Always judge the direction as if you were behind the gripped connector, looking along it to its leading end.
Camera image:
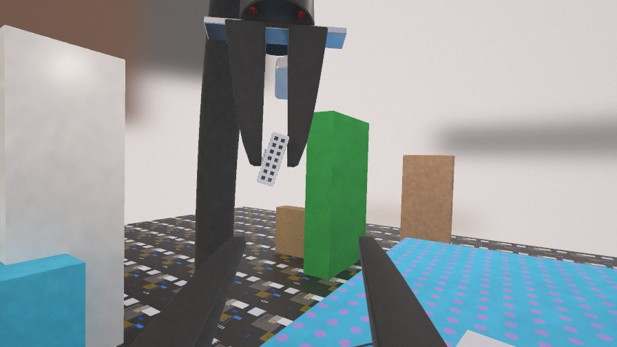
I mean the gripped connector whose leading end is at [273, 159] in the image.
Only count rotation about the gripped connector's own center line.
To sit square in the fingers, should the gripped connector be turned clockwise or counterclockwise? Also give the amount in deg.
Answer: Clockwise, 17°
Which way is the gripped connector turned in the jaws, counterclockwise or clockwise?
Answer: Counterclockwise
